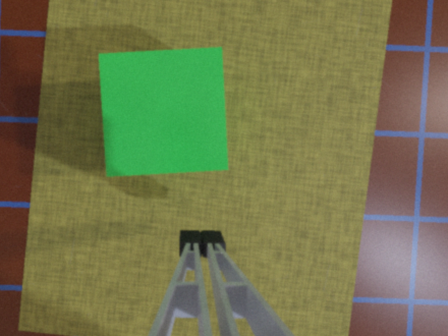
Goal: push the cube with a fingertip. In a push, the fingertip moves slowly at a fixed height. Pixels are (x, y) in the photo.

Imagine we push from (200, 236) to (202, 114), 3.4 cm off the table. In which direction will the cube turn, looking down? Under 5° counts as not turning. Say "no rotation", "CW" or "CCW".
CCW
